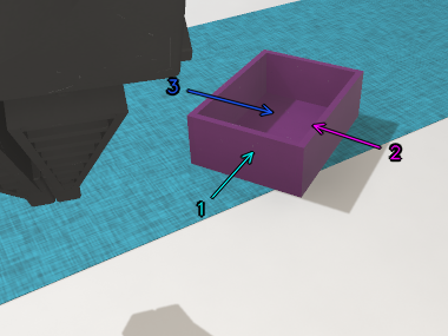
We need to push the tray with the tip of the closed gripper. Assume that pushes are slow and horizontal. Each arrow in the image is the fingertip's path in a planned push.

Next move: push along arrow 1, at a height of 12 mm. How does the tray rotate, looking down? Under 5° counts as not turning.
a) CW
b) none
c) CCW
b
